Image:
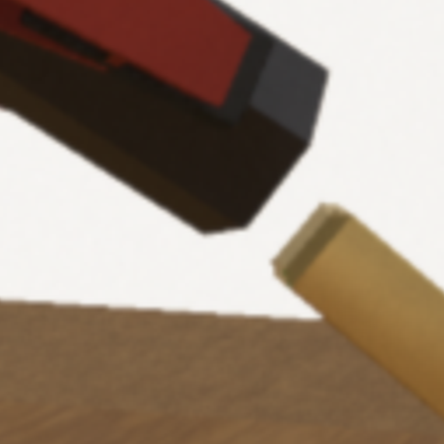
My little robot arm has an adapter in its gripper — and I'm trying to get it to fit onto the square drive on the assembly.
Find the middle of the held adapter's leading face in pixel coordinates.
(268, 155)
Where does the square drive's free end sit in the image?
(301, 236)
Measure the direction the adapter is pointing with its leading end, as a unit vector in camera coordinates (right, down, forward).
[0.83, 0.53, 0.15]
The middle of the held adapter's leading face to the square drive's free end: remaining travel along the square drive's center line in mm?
10.3 mm
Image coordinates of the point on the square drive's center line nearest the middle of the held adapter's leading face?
(240, 185)
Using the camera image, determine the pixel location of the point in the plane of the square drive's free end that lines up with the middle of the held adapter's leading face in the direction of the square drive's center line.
(329, 206)
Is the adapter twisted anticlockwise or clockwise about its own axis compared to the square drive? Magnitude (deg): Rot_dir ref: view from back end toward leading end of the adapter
Anticlockwise, 17.3°
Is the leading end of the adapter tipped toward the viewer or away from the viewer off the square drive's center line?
Away
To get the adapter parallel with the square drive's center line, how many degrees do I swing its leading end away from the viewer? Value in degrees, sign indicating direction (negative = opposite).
-6.3
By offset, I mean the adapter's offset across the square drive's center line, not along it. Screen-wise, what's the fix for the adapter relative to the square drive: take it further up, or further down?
Take it further down on the screen.
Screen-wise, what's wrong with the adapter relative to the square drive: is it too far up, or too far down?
It's too far up on the screen.
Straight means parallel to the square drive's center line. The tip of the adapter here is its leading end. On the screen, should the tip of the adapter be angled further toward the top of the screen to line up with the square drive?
No
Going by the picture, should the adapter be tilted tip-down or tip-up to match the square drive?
tip-down
